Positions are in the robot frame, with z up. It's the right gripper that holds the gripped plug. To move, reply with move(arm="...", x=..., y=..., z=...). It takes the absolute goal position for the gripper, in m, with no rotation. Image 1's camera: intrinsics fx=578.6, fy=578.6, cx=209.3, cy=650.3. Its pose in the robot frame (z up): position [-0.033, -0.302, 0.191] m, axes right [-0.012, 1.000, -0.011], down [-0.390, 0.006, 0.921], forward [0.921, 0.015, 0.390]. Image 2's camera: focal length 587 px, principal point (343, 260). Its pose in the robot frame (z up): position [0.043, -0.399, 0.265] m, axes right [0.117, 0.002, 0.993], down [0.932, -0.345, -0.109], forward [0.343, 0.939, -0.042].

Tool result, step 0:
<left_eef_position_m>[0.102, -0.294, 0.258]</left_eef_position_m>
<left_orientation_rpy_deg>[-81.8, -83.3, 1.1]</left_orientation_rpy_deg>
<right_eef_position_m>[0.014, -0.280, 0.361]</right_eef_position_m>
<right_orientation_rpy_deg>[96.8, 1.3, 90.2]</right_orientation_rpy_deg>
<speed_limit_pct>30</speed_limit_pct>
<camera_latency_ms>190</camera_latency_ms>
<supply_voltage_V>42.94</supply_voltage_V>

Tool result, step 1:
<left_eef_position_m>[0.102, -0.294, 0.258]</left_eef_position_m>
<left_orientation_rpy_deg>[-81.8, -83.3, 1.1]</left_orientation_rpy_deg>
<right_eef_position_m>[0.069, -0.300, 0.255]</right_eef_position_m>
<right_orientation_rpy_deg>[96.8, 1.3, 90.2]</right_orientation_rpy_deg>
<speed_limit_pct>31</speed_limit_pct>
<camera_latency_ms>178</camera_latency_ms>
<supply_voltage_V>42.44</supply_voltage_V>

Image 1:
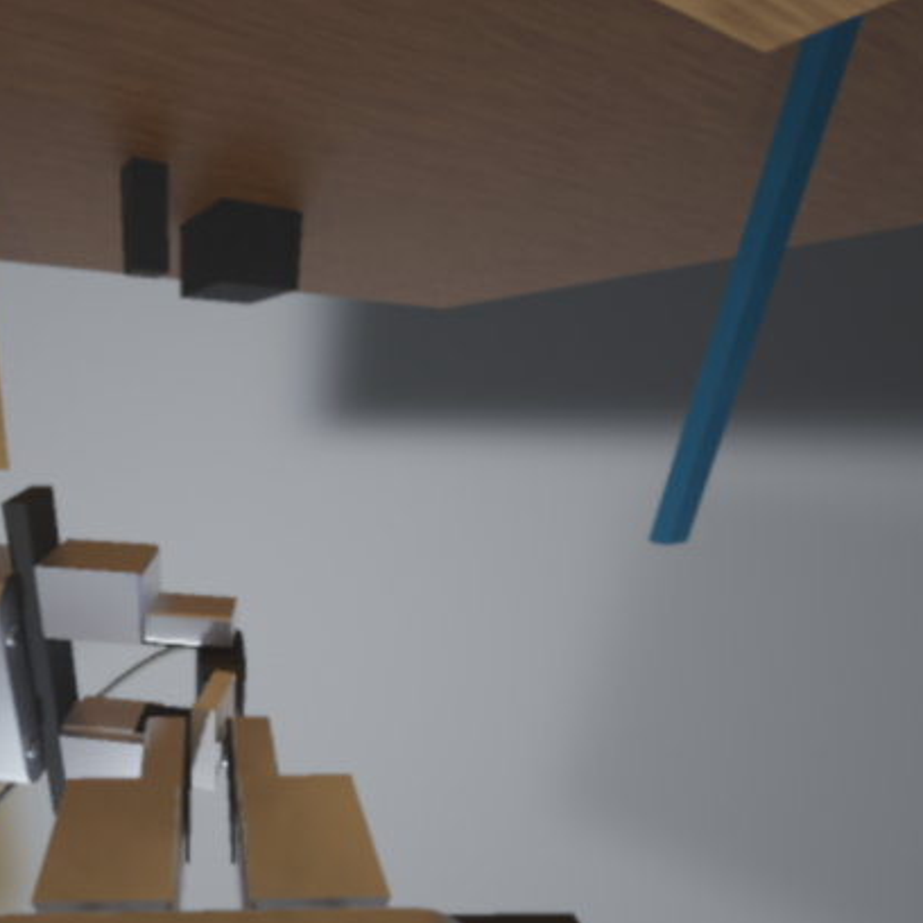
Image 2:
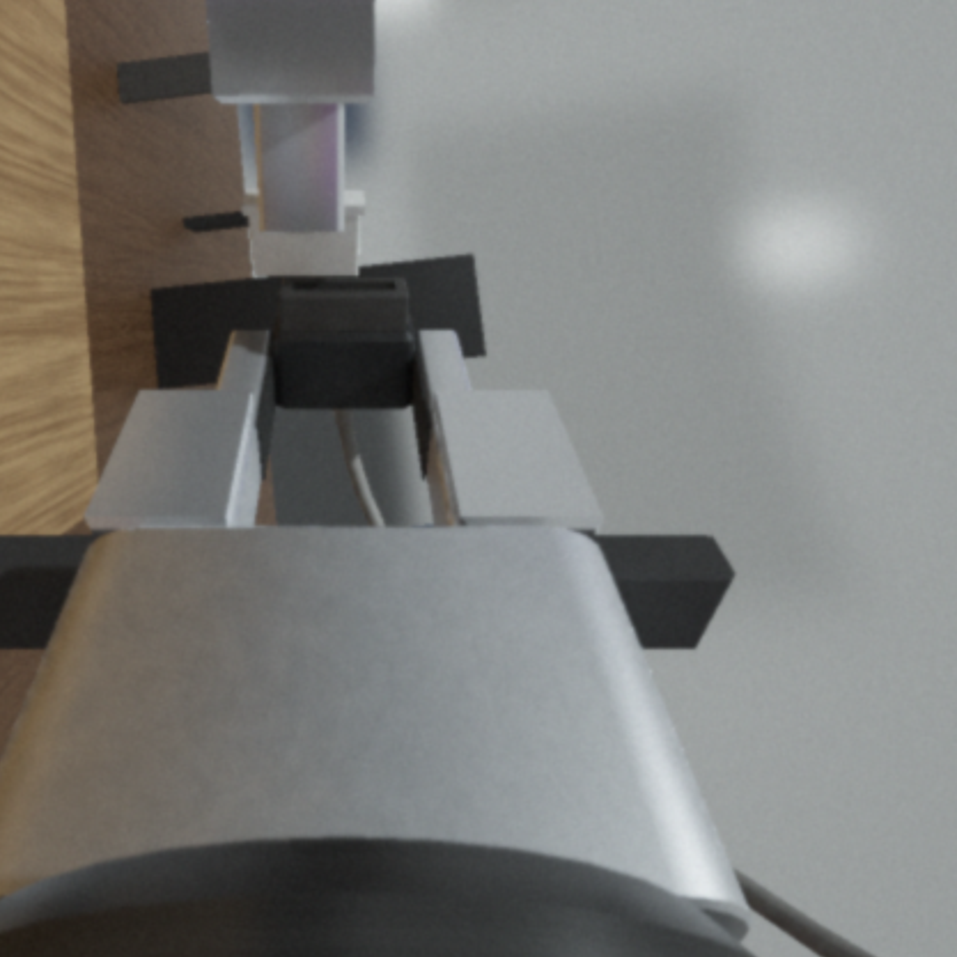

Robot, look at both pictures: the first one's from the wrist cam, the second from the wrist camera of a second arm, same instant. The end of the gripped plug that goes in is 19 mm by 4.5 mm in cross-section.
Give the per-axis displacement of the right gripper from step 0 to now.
[0.055, -0.020, -0.106]
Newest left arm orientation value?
[-81.8, -83.3, 1.1]
